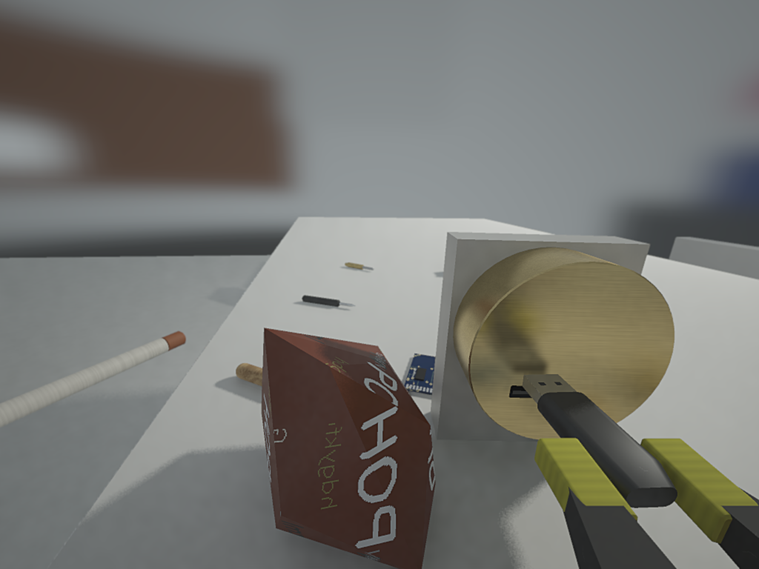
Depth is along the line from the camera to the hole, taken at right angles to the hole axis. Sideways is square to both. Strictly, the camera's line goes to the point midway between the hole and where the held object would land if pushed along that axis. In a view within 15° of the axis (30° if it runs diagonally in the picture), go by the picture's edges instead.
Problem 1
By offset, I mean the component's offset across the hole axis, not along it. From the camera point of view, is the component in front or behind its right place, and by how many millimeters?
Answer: In front, 4.8 mm

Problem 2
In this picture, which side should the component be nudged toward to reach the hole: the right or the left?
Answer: It should be nudged toward the left.

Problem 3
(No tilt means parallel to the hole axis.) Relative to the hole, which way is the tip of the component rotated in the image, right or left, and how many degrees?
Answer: Left, 3 degrees

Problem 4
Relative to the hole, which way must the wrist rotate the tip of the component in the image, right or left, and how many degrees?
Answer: Right, 3 degrees

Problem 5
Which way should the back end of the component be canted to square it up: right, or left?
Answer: It should be canted left.
